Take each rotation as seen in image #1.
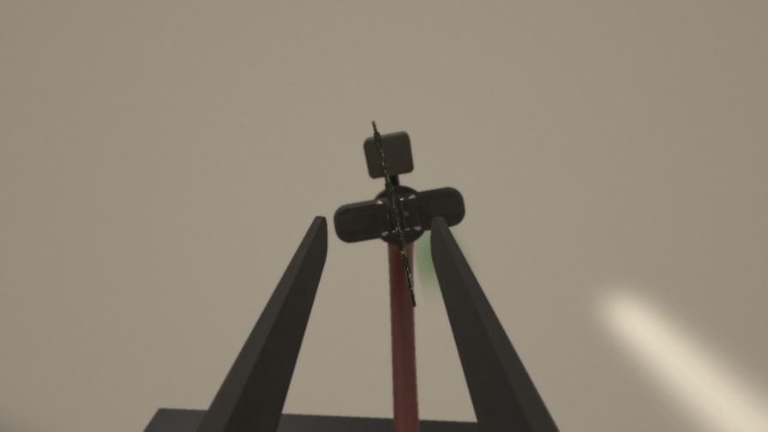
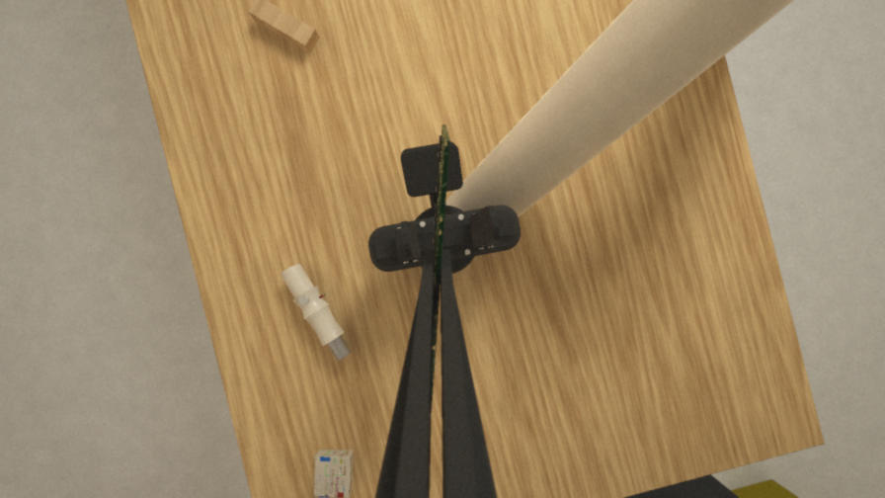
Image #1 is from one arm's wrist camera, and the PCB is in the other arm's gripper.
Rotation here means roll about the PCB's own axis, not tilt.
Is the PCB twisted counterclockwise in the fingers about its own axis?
yes

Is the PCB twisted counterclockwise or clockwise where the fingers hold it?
counterclockwise
